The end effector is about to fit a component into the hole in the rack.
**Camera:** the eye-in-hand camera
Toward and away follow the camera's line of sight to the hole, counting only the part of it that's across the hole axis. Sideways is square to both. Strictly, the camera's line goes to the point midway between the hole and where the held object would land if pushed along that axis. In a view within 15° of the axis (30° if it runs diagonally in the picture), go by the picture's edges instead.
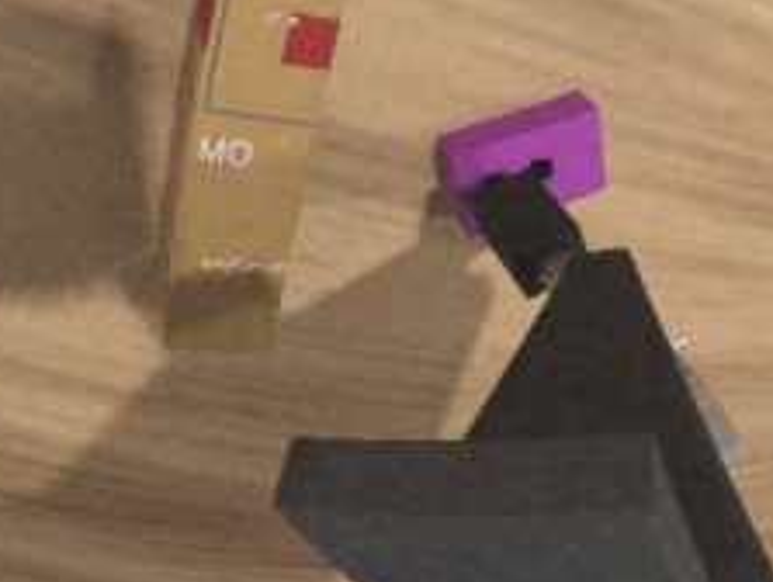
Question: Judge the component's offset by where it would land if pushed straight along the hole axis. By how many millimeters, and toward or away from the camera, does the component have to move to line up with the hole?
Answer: 4.5 mm away from the camera.

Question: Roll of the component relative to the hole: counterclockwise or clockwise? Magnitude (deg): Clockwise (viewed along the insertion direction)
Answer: Hard to tell from this view: somewhere between 25° clockwise and 12° counterclockwise. A closer look or another angle would help.

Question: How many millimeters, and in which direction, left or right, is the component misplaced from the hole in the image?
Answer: 7.2 mm, left

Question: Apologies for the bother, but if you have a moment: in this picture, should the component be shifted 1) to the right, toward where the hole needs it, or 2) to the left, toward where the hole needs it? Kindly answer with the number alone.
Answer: 1
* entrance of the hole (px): [539, 171]
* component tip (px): [490, 182]
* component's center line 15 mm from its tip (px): [530, 234]

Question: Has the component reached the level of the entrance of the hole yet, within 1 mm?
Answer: yes
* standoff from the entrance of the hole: 0.1 mm
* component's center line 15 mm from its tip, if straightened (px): [530, 234]
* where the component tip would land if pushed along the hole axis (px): [490, 181]
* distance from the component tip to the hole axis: 8.5 mm
